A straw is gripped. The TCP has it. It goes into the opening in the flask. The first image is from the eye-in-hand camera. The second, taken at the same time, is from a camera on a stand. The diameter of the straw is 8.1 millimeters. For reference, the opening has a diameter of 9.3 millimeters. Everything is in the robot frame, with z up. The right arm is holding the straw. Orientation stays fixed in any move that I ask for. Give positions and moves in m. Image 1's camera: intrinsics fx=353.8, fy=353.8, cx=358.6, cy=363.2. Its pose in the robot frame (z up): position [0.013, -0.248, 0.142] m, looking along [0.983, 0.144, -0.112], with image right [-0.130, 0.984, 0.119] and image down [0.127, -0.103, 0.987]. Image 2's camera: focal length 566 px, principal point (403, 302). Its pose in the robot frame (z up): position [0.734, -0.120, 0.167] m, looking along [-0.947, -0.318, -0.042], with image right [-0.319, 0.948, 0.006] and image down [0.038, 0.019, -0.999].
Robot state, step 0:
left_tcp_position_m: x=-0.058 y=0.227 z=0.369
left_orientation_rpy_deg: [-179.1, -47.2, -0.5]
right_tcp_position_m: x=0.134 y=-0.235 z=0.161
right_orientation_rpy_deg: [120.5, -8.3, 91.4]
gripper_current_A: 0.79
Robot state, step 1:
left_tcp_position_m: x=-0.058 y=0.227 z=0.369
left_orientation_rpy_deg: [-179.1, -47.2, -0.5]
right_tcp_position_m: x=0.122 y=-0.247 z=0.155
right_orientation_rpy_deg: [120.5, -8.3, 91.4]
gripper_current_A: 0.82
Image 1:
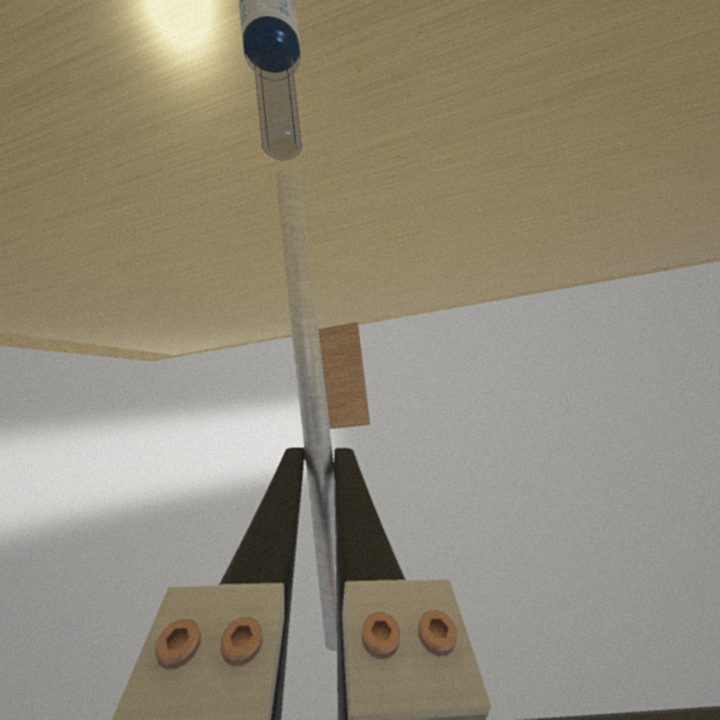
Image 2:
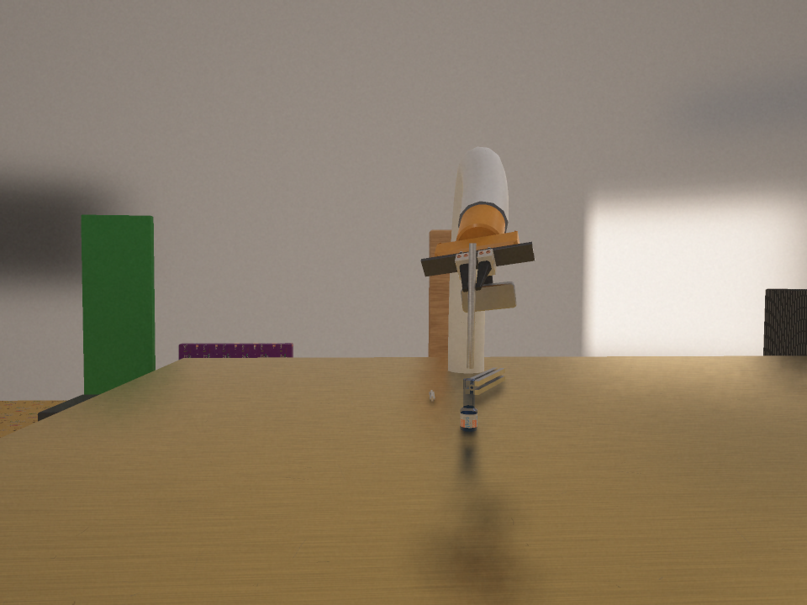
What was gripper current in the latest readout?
0.82 A
